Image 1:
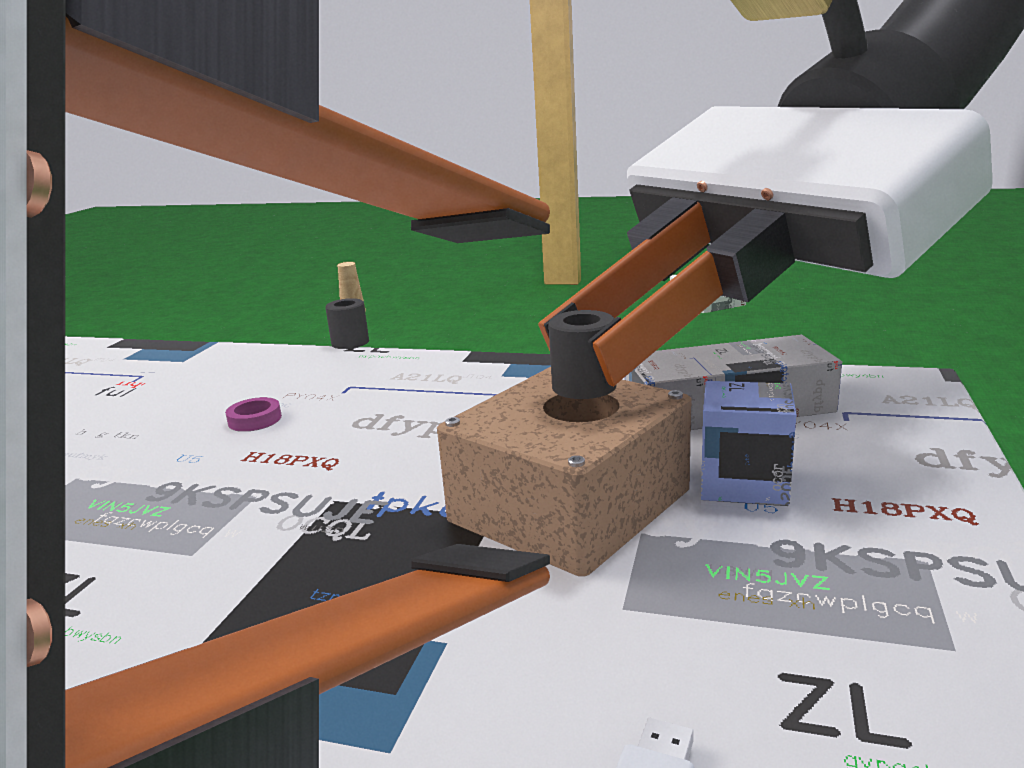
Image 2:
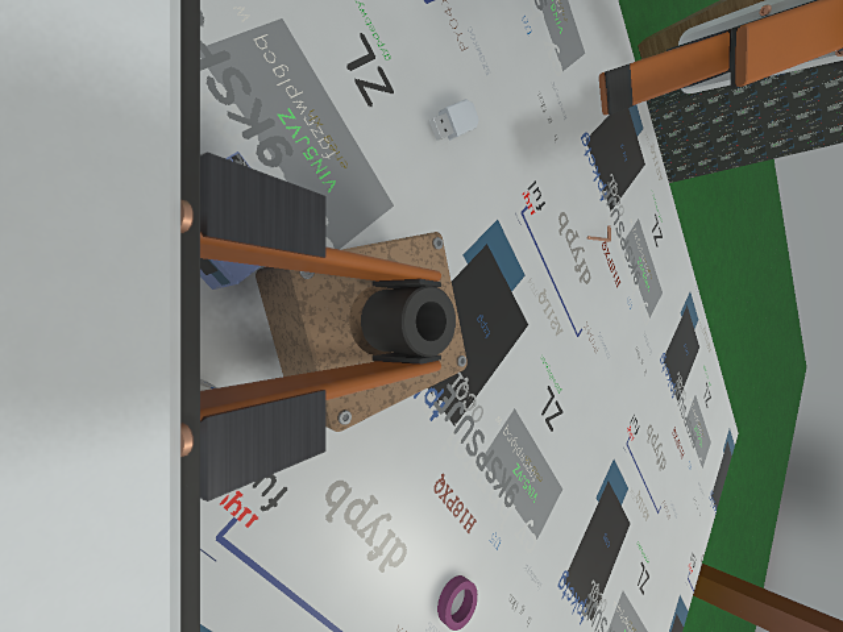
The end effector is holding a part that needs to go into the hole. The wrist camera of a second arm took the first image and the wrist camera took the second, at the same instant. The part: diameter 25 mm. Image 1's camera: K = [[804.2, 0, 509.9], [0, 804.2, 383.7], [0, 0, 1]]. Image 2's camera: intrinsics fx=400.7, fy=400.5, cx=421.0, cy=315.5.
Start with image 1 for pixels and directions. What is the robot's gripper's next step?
It's lined up and straight, so guide it straight in.
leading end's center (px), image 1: (584, 386)
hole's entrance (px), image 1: (581, 405)
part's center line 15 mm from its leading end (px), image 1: (582, 349)
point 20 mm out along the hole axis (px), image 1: (579, 357)
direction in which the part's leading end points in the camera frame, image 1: [0.07, 0.92, 0.38]
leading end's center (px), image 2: (387, 320)
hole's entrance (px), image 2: (380, 320)
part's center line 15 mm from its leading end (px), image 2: (410, 320)
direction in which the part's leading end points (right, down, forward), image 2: [-0.63, 0.00, 0.78]
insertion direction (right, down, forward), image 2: [-0.63, 0.00, 0.78]
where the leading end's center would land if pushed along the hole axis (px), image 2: (377, 320)
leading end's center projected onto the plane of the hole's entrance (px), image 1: (584, 404)
